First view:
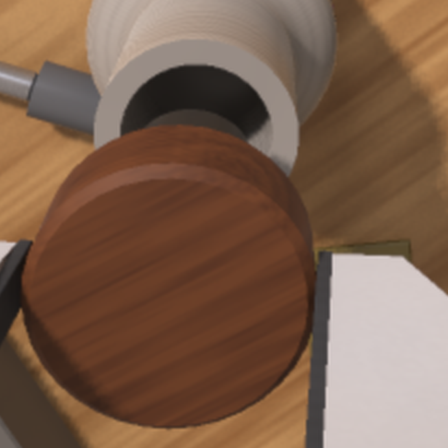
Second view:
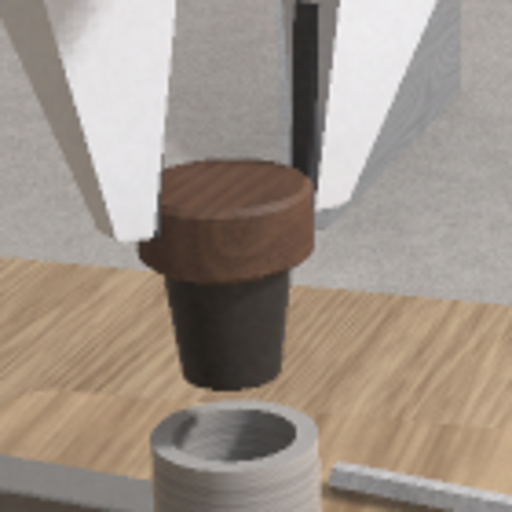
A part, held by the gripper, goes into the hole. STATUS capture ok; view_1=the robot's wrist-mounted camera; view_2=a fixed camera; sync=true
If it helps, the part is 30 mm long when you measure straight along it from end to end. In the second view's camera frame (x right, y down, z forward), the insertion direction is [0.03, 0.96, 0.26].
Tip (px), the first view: (191, 170)
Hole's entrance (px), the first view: (196, 136)
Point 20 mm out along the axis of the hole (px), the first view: (185, 204)
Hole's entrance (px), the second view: (234, 434)
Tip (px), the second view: (231, 371)
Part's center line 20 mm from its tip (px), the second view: (226, 248)
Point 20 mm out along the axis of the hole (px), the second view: (229, 314)
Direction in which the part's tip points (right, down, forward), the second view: [0.04, 0.96, 0.27]
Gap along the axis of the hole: 10.6 mm
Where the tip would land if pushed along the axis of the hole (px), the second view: (234, 434)
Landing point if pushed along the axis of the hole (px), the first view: (196, 136)
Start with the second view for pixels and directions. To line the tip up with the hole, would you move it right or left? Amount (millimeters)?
0.0 mm
